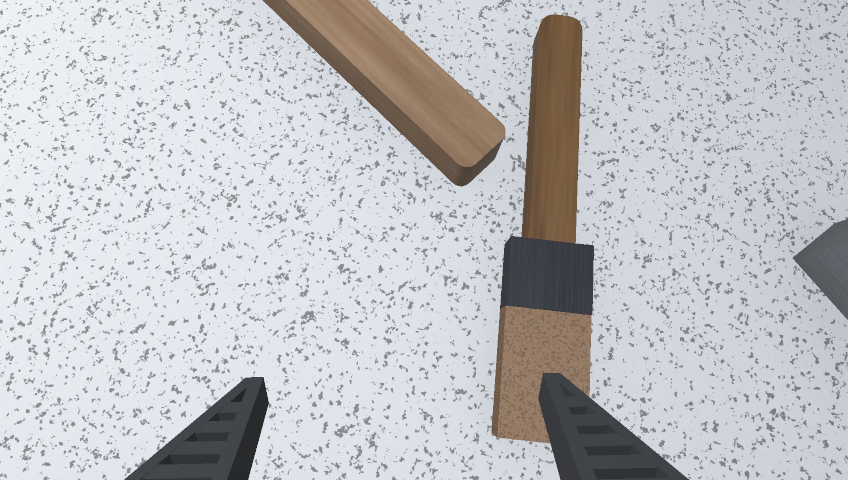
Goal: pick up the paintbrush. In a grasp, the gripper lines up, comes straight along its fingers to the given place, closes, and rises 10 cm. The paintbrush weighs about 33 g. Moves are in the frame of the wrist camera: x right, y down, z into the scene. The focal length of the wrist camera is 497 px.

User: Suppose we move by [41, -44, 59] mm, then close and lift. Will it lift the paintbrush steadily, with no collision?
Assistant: Yes.

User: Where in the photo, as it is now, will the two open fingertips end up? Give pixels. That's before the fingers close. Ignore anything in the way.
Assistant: [424, 228] and [611, 227]

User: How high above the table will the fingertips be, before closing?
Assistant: 9 mm
